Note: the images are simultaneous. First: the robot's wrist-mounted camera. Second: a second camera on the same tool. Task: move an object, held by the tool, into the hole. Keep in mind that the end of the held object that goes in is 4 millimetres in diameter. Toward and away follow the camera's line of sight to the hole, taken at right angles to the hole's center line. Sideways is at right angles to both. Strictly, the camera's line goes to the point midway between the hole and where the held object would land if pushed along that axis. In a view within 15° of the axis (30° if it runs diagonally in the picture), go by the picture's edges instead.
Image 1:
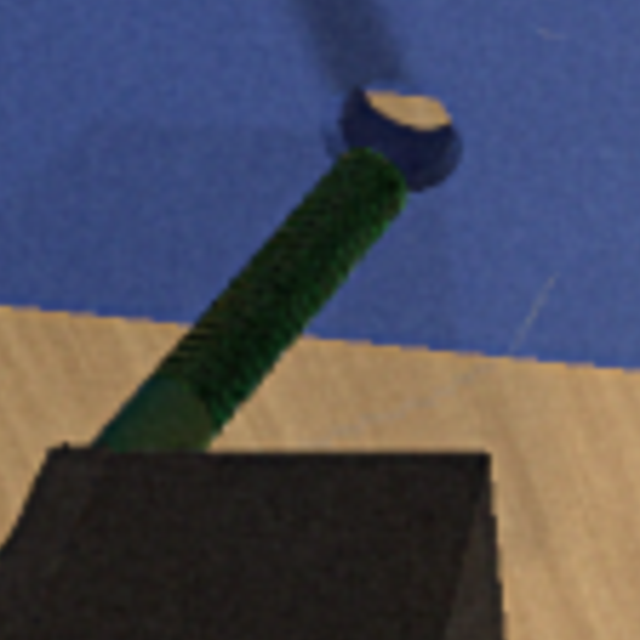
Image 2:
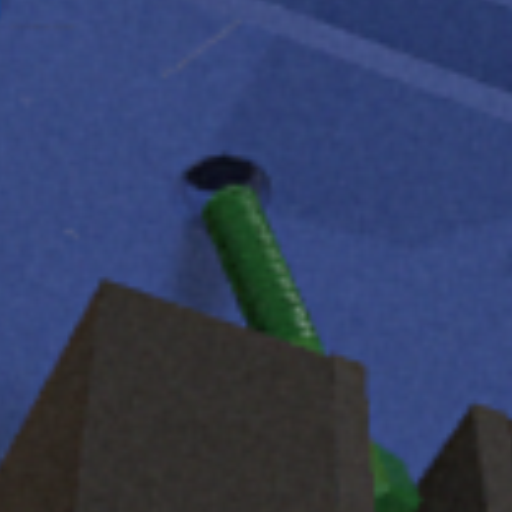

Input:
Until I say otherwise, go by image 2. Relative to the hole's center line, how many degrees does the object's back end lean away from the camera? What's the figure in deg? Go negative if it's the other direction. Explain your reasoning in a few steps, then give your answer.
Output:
If it were straight, the object would be seen about 40° from end-on
It's seen about 49° from end-on
Its back end leans 49 - 40 = 9° farther from the camera, so its tip points closer to the camera
Final answer: 9
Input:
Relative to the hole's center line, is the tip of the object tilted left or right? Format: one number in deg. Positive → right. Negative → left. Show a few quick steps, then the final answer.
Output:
Tip at (229, 205)
10 mm back along its center line: (276, 317)
If it were straight, that would be at (239, 308)
The difference has a component of 36.5 px right
At about 16.08 px/mm, that's 36.5 / 16.08 = 2.3 mm
Its back end leans asin(2.3 / 10) = 13° that way, so its tip points left
Final answer: -13
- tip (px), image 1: (375, 178)
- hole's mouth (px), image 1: (391, 137)
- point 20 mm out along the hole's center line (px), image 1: (209, 530)
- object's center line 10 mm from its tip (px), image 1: (231, 348)
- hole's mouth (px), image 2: (221, 194)
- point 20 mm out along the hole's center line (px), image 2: (241, 410)
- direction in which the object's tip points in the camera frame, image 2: [-0.34, -0.62, 0.71]
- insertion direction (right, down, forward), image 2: [-0.12, -0.54, 0.83]
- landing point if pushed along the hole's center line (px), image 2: (227, 188)
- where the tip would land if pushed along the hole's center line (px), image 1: (389, 148)
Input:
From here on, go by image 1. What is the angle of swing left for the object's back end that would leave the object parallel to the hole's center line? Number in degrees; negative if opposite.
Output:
-14
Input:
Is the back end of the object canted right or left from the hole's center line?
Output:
left
